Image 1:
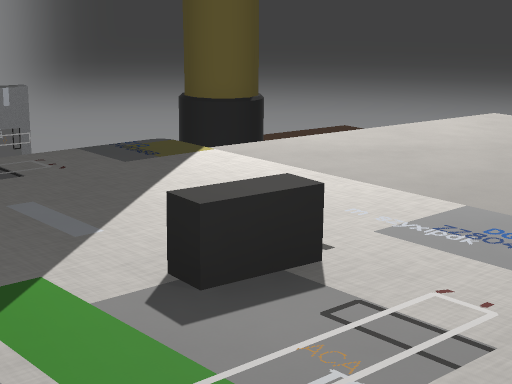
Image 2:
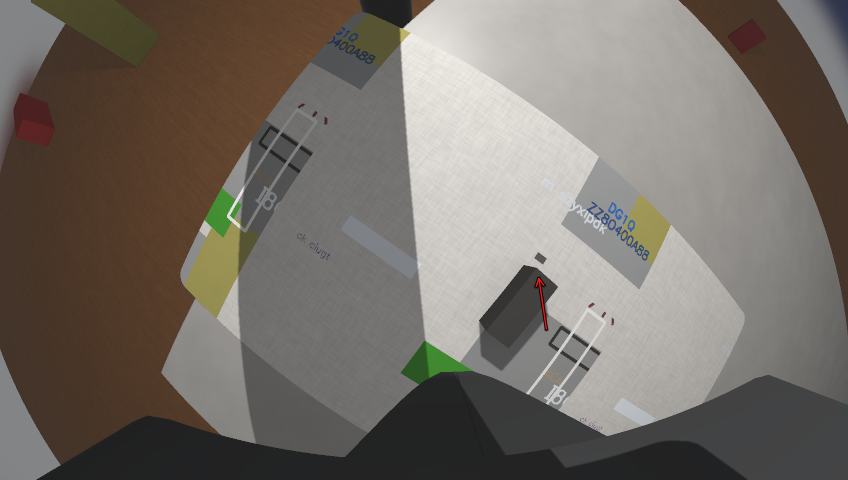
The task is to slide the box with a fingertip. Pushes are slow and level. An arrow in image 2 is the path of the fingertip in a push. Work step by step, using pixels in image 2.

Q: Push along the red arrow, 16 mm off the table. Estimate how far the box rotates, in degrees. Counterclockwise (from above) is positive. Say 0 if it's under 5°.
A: Center of mass: (517, 304)
Path: (546, 329) to (538, 278)
Looking along the push, its line passes 24 mm right of the center of mass.
Pushing on the right turns it counterclockwise.
Answer: 33
